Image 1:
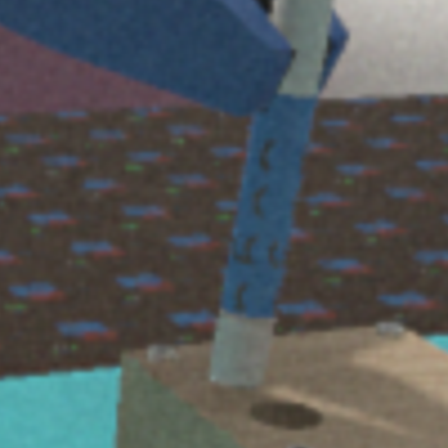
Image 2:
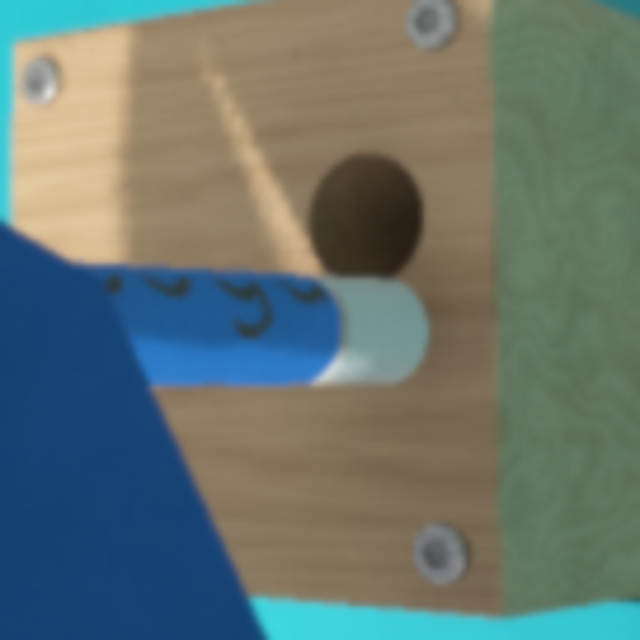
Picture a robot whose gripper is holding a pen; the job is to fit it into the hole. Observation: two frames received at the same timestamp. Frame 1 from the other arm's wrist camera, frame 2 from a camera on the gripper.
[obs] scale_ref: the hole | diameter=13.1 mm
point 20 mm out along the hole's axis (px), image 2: (242, 199)
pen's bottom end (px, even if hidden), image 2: (391, 331)
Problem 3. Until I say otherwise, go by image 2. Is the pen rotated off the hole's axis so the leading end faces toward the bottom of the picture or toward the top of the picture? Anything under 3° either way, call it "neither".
neither
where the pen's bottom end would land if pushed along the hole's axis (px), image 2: (403, 332)
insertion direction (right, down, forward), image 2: [0.65, 0.11, 0.75]
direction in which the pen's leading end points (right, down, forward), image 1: [-0.12, 0.94, 0.31]
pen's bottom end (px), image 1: (235, 382)
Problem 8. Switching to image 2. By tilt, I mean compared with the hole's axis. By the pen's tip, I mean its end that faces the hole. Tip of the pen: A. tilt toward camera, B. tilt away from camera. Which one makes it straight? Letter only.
B
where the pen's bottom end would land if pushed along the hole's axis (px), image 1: (233, 394)
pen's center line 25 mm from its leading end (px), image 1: (259, 245)
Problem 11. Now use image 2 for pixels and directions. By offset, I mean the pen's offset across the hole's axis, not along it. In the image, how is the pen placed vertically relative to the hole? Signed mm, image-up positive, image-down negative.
-10 mm
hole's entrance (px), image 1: (286, 414)
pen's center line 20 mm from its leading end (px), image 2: (248, 328)
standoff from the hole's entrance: 2 mm
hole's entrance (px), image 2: (364, 219)
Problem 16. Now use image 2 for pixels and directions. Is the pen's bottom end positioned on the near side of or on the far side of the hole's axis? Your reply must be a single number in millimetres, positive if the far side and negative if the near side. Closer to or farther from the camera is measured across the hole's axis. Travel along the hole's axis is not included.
-6
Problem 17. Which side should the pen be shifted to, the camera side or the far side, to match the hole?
The far side, 6 mm.
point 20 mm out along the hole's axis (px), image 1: (298, 304)
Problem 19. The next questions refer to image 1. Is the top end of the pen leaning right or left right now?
Right
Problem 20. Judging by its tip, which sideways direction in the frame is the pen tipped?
Left
